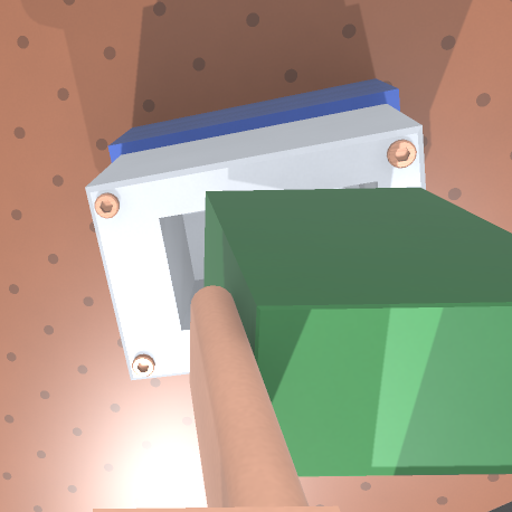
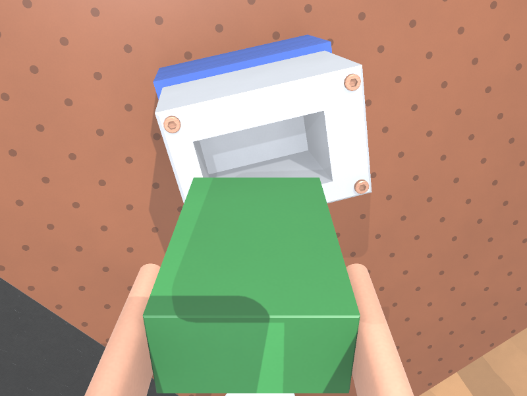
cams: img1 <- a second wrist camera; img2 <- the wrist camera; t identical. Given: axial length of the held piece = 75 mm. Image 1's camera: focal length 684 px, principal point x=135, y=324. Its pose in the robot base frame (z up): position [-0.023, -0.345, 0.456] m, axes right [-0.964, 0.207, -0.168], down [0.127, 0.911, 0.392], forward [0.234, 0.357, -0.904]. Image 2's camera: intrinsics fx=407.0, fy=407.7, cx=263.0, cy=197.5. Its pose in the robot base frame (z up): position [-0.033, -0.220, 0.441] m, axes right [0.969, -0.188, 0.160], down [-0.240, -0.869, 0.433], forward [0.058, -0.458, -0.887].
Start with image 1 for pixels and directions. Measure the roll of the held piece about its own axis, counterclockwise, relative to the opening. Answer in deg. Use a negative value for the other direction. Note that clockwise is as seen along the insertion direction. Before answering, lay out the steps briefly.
Across its tip, its midline runs from x=206, y=245 to x=410, y=242
Matched to the opening, that would run from x=207, y=263 to x=411, y=223
So it's rolled about 11° clockwise
Answer: -11

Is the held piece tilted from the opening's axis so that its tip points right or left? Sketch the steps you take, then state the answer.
Tip at x=308, y=243
50 mm back along its center line: x=376, y=323
If it were straight, that would be at x=326, y=328
The difference has a component of 50.5 px right
At about 6.26 px/mm, that's 50.5 / 6.26 = 8.1 mm
Its back end leans asin(8.1 / 50) = 9° that way, so its tip points left
Answer: Left

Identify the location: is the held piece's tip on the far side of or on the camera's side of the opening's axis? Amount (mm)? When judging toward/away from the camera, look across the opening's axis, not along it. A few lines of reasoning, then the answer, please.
Image 1: tip at x=308, y=243, opening at x=272, y=261
Image 2: tip at x=256, y=206, opening at x=266, y=162
Let g be the gap along the axis, d the offset away from image 1's camera, and s the offset to the right in image 1
s ≈ 9.0 mm
In image 1 it looks -3.5 mm out along the axis: 0.31 g + 0.95 d - 0.07 s = -3.5
In image 2 it looks 14.1 mm out along the axis: 0.39 g - 0.9 d - 0.21 s = 14.1
Solving: g = 19.4 mm, d = -9.4 mm
Answer: 9.4 mm to the camera's side
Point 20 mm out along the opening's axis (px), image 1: x=273, y=286
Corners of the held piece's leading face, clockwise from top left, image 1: x=207, y=192, x=417, y=188, x=403, y=292, x=205, y=295
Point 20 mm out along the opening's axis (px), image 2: x=275, y=180
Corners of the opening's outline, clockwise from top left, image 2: x=192, y=141, x=324, y=110, x=332, y=181, x=212, y=211
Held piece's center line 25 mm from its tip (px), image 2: x=255, y=240
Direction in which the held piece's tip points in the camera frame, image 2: [0.00, -0.46, 0.89]
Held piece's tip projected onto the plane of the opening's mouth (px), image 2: x=250, y=186
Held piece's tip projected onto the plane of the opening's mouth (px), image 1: x=303, y=222

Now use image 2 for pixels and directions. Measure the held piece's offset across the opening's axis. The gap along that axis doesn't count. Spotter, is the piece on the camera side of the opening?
No

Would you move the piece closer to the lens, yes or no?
Yes
